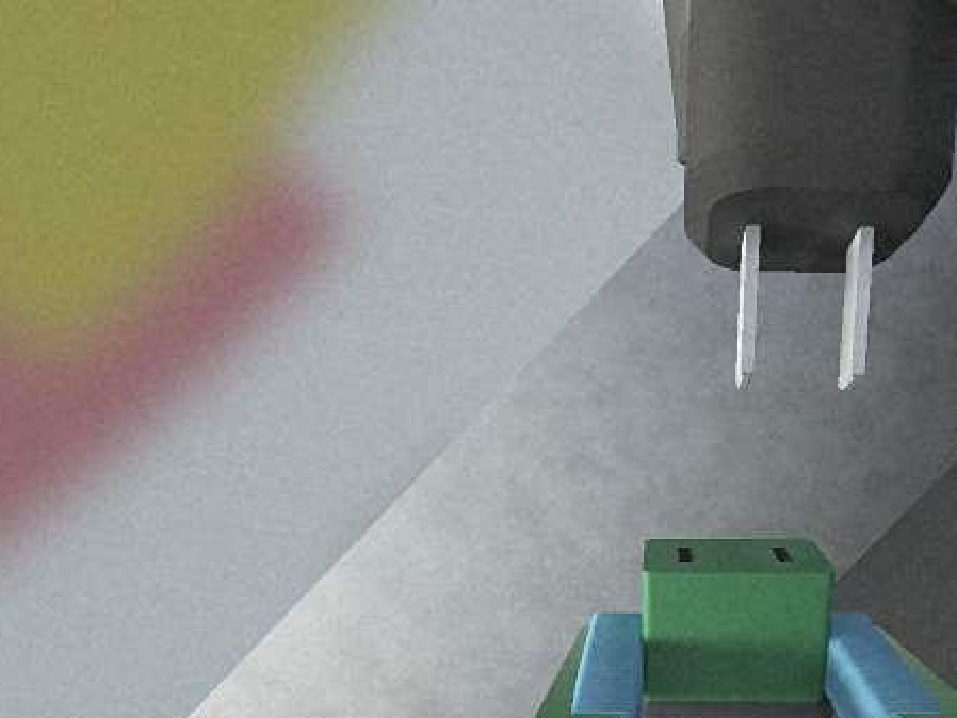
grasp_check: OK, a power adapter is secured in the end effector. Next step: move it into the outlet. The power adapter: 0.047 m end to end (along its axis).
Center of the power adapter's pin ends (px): (797, 383)
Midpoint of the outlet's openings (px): (734, 554)
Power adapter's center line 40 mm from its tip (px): (817, 12)
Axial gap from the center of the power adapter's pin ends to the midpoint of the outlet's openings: 21.1 mm
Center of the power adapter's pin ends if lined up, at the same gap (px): (741, 383)
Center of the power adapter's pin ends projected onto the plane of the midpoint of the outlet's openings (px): (784, 553)
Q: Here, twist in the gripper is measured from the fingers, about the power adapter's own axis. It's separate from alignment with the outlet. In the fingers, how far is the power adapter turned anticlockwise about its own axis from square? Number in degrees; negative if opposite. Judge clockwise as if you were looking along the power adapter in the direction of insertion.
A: -30
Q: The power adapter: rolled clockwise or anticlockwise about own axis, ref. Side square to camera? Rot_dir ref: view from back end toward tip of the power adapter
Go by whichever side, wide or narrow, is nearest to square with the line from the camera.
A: Anticlockwise
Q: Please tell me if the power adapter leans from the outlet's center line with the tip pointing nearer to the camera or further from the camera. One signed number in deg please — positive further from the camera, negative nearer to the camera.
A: -16
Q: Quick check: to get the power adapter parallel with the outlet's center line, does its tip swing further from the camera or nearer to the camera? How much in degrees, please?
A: Further, 16 degrees
